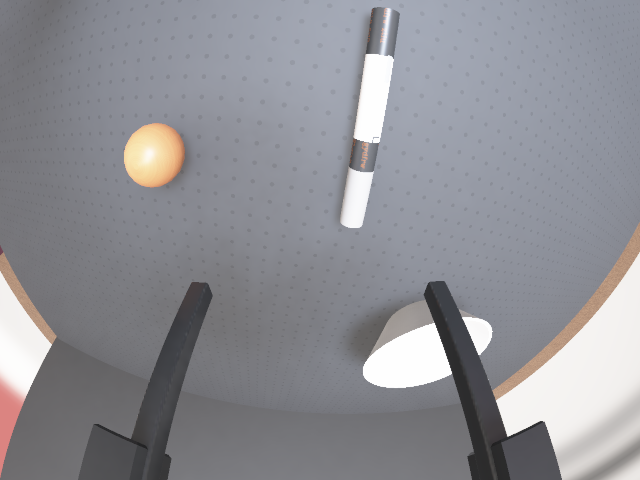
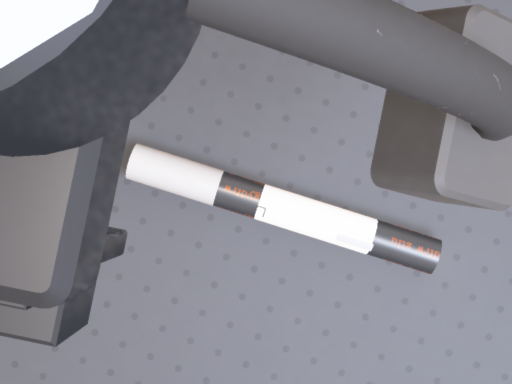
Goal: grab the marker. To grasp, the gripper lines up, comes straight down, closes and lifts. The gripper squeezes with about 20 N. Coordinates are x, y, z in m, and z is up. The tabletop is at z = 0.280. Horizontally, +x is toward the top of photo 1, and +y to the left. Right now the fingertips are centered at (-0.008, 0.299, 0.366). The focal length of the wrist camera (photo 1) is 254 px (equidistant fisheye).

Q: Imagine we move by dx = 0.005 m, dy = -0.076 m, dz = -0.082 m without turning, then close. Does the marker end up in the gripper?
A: No
